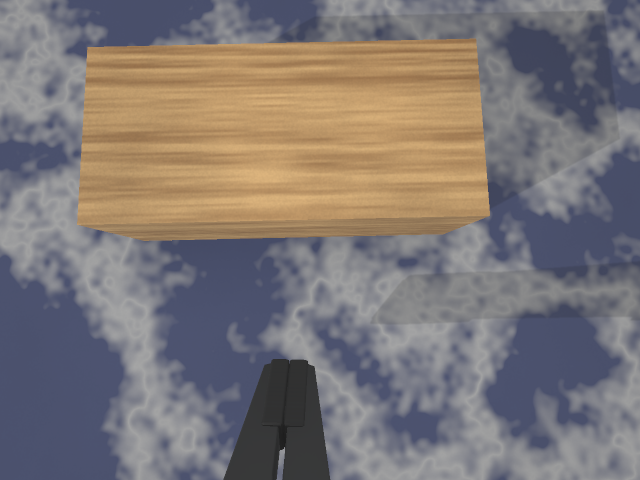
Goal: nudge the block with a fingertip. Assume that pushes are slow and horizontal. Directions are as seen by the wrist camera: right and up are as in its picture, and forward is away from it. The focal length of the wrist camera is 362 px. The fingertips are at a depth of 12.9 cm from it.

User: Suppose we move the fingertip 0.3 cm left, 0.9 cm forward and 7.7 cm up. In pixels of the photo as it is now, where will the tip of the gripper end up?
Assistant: (285, 161)

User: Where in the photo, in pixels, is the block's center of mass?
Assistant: (288, 152)

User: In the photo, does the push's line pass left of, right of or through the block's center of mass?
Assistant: Through it

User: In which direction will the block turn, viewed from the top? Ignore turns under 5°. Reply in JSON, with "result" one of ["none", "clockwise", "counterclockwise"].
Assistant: {"result": "none"}
